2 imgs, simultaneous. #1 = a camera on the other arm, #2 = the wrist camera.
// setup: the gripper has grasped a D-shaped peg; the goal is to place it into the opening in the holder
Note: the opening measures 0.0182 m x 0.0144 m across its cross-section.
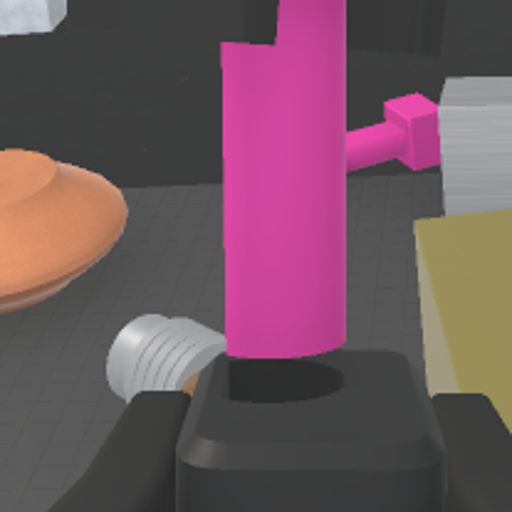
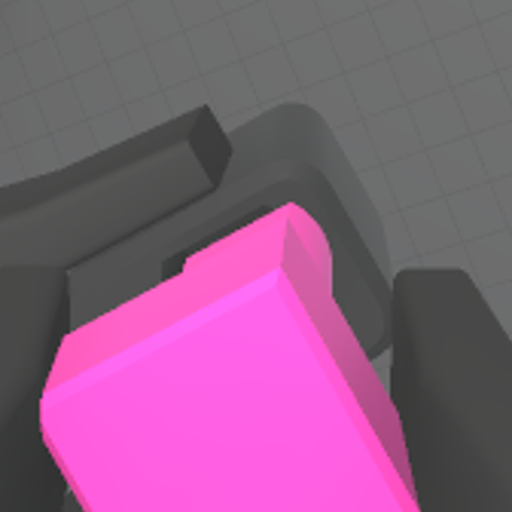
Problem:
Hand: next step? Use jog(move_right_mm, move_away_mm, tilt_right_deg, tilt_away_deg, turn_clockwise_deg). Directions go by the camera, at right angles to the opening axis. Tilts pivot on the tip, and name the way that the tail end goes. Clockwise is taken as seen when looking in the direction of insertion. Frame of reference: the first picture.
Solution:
jog(-0.3, -3.7, 1, 1, -1)
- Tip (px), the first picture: [272, 337]
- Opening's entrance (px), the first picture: [269, 379]
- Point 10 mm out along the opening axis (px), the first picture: [270, 295]
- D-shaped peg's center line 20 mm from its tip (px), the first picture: [271, 172]
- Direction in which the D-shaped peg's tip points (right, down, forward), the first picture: [0.00, 0.99, 0.13]
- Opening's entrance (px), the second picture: [233, 269]
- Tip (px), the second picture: [259, 266]
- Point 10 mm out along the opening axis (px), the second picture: [229, 294]
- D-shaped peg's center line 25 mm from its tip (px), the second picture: [247, 334]
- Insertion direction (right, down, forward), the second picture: [0.05, -0.10, 0.99]
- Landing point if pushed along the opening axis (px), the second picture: [260, 257]
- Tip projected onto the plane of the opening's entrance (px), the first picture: [272, 370]
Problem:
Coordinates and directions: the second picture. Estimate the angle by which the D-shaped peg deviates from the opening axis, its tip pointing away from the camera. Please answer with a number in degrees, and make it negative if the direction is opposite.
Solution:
0
